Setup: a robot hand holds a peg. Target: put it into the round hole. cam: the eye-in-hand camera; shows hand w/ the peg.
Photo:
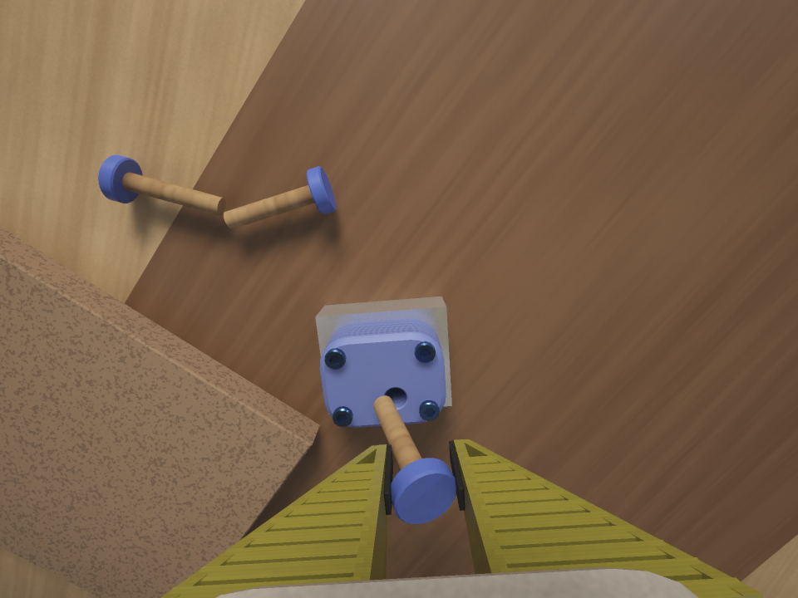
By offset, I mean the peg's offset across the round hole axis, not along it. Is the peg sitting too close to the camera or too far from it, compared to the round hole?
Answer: Too far

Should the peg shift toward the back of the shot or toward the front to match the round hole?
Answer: Toward the front

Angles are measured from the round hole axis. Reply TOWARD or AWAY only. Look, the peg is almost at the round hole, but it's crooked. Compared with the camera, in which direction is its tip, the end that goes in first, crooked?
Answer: TOWARD

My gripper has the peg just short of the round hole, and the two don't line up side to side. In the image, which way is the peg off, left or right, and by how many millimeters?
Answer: Left, 3.6 mm

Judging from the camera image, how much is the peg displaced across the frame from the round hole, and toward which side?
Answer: 3.6 mm toward the left

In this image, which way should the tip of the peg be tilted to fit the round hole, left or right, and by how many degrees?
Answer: Right, 19 degrees
